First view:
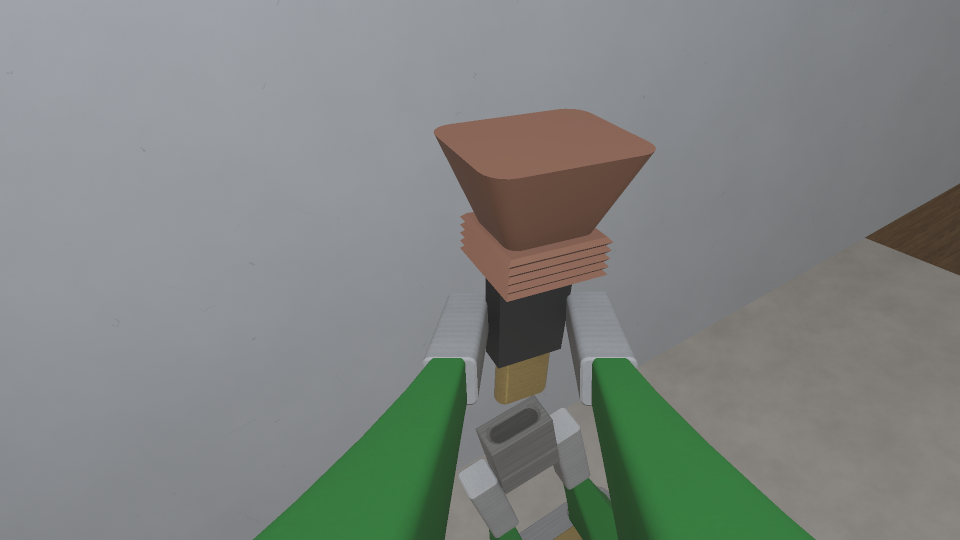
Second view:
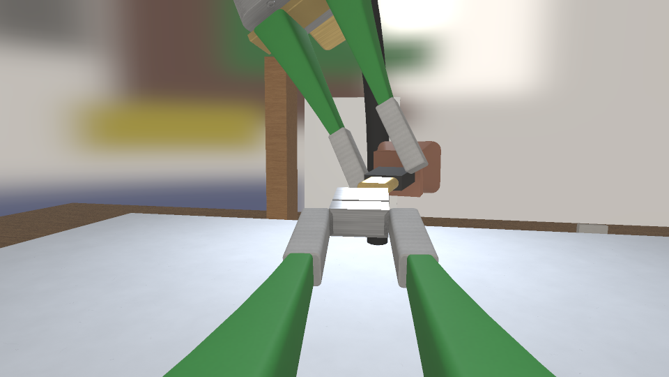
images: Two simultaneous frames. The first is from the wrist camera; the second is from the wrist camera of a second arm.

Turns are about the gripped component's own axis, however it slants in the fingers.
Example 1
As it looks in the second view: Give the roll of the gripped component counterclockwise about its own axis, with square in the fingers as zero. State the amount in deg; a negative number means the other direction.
-29.1
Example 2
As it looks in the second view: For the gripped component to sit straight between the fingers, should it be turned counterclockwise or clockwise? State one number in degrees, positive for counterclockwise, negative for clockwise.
29.1
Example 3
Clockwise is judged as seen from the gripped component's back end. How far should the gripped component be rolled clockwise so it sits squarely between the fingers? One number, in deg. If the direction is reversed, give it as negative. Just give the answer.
29.1
